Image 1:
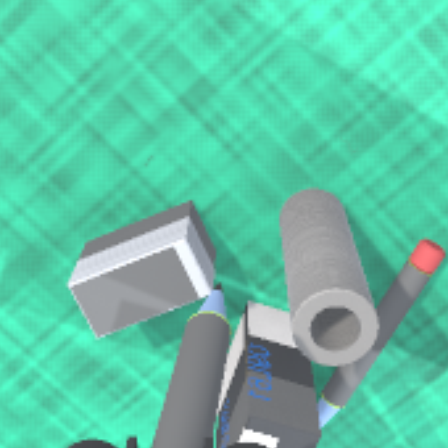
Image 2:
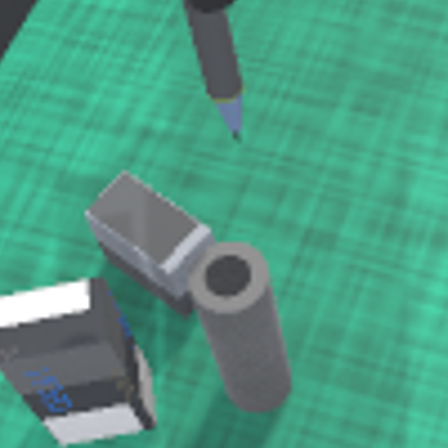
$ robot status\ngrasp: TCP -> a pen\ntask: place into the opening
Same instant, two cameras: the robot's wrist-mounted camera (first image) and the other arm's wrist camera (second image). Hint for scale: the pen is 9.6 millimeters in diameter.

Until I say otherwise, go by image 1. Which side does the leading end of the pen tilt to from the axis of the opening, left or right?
right

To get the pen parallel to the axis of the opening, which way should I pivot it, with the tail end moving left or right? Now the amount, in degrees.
5 degrees right

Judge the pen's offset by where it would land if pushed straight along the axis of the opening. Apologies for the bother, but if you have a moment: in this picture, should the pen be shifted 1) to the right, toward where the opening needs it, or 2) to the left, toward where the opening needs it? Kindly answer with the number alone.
1

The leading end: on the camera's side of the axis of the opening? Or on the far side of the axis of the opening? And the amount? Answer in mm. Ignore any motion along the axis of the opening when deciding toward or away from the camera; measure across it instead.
21.8 mm to the camera's side

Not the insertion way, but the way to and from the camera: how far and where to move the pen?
21.8 mm farther from the camera
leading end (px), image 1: (219, 284)
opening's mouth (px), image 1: (335, 329)
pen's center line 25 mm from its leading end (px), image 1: (206, 339)
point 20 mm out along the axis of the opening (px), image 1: (344, 372)
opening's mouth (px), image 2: (227, 275)
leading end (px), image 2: (238, 141)
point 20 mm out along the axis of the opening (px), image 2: (216, 238)
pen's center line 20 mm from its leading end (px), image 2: (226, 93)
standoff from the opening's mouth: 13.2 mm
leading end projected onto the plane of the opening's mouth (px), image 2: (244, 168)
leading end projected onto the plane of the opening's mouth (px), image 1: (220, 260)
